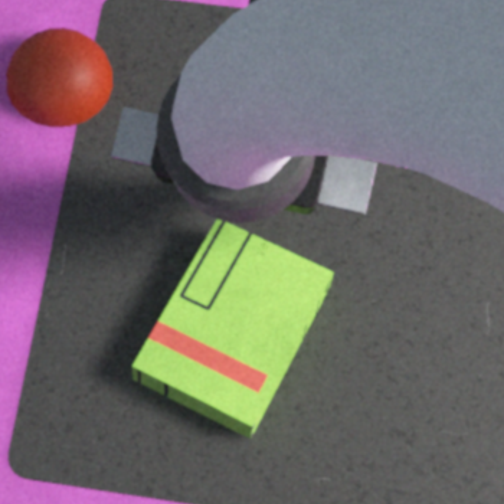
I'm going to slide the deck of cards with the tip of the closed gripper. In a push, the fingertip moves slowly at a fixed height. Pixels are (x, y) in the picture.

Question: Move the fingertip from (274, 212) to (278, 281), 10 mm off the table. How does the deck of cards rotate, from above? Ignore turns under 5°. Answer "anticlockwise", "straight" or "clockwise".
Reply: clockwise
